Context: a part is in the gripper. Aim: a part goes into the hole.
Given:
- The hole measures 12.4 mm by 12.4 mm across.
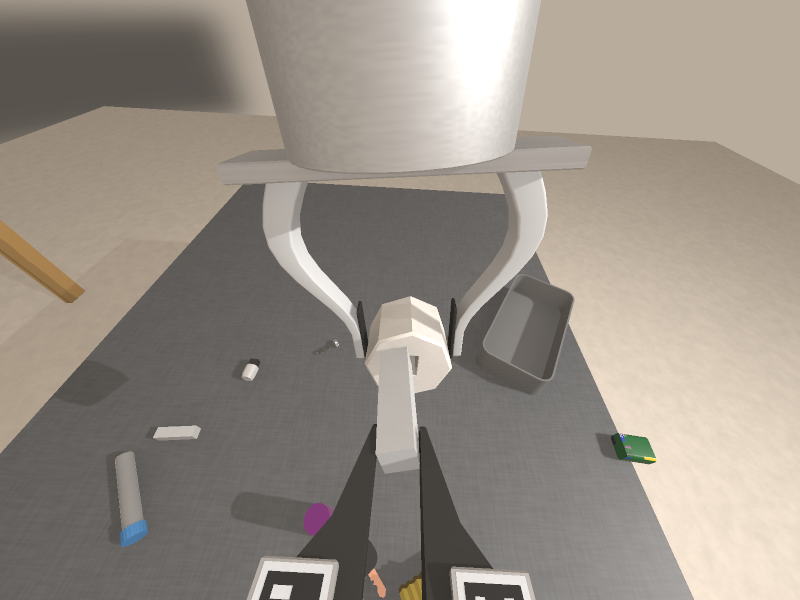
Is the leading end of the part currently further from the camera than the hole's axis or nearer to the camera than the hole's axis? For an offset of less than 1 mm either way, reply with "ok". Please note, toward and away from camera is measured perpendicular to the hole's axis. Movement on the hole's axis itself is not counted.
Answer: nearer
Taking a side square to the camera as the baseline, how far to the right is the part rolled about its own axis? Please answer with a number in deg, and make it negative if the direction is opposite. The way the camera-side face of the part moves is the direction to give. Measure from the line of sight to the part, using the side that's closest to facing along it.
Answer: -11
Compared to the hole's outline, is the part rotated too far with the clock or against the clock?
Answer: against
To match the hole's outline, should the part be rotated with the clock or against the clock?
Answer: with
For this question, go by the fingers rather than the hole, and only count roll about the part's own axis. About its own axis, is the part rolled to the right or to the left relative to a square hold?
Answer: left
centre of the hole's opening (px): (403, 365)
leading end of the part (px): (396, 358)
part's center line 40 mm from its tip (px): (398, 445)
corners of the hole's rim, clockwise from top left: (391, 355), (418, 356), (415, 375), (390, 374)
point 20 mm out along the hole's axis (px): (404, 401)
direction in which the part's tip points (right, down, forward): [-0.03, -0.52, 0.85]
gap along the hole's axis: 1.5 mm
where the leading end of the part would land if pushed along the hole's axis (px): (396, 356)
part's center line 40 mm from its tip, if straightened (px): (394, 445)
